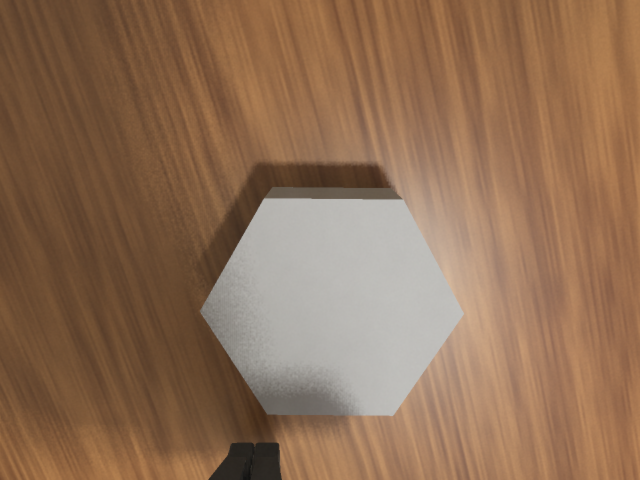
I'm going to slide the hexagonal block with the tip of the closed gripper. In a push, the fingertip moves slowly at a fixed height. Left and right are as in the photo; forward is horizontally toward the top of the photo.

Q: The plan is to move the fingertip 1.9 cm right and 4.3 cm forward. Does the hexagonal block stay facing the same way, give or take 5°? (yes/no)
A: yes
